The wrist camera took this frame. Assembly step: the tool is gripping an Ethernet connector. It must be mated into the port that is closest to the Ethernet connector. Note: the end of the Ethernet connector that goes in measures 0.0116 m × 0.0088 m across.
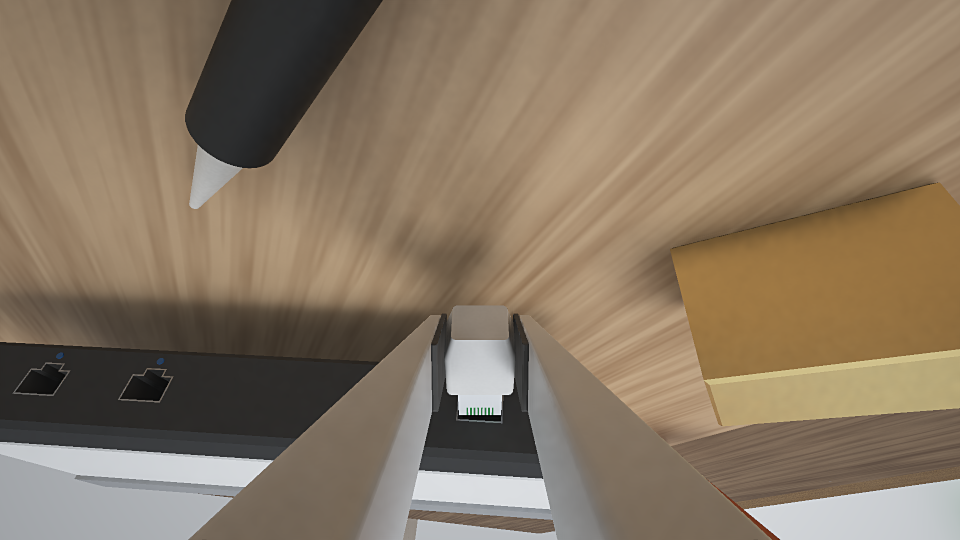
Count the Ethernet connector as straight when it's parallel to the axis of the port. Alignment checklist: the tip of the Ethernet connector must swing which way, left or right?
right
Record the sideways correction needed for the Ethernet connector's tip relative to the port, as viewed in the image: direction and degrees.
Right, 2°
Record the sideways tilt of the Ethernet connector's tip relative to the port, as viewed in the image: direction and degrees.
Left, 2°
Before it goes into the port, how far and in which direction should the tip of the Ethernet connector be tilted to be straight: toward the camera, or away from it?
12° away from the camera
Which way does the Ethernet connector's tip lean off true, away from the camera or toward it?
Toward
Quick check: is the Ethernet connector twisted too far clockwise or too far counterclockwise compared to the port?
counterclockwise
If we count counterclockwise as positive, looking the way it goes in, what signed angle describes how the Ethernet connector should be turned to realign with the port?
-4°
